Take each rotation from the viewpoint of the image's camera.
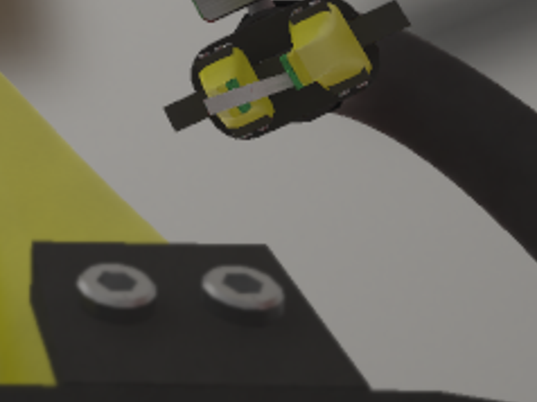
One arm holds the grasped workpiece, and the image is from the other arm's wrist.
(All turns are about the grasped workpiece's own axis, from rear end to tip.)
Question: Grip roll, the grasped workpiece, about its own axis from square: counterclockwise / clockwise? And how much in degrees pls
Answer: 6 degrees clockwise
